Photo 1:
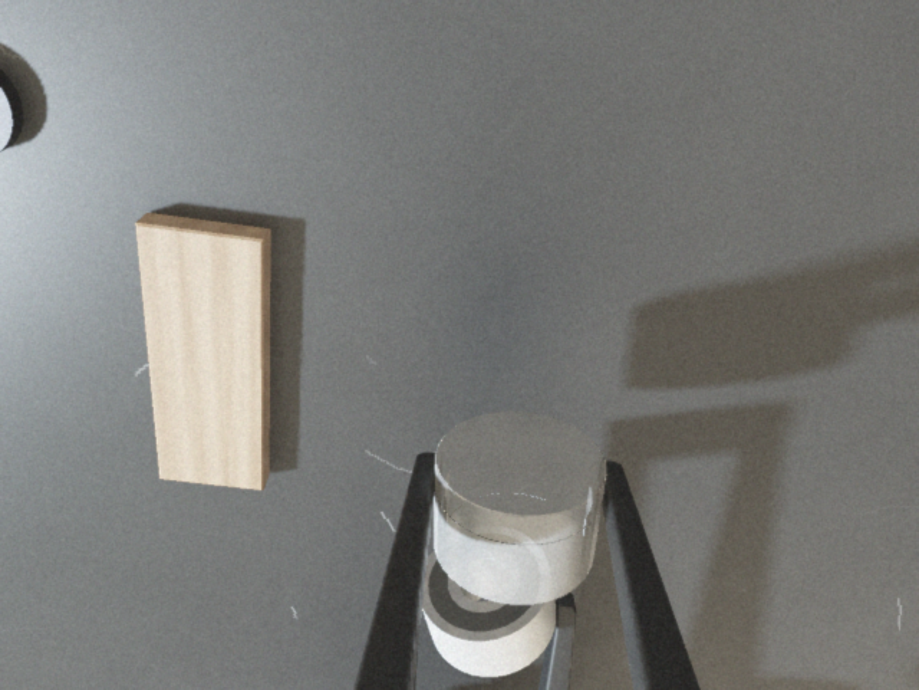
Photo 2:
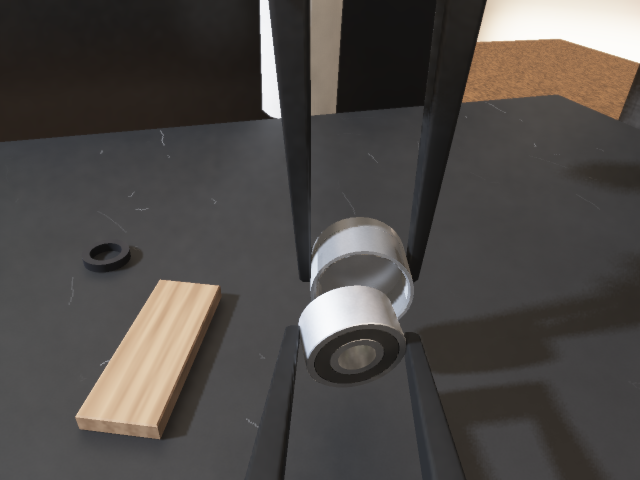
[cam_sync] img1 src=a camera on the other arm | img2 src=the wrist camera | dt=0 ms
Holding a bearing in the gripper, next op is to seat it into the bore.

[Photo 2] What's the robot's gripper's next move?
Tilt the bearing's rear end 10 degrees left and 11 degrees closer to the camera, pivoting on its leading end. Shift the bearing 6.4 mm right. Then guide it straight in.
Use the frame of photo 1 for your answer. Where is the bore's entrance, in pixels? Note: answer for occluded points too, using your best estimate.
(513, 541)
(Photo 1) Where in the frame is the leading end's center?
(483, 579)
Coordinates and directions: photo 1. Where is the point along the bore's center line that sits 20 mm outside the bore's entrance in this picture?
(508, 603)
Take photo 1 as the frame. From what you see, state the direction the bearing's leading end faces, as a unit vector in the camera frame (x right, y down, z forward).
[-0.17, -0.79, -0.59]
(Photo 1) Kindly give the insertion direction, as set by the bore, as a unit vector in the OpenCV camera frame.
[0.03, -0.88, -0.47]
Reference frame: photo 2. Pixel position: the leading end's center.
(345, 319)
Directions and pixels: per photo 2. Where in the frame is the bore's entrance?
(362, 294)
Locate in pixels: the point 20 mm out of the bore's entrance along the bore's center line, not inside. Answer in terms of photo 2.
(366, 332)
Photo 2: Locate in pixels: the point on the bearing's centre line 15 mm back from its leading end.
(356, 356)
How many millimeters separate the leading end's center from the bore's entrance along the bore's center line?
13.0 mm
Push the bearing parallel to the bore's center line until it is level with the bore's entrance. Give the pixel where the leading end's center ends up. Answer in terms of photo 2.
(344, 295)
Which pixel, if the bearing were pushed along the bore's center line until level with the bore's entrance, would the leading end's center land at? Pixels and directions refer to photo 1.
(486, 538)
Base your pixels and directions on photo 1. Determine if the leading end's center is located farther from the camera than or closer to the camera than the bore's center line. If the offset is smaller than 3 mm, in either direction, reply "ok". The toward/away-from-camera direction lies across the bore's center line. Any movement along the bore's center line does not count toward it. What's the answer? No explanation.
ok
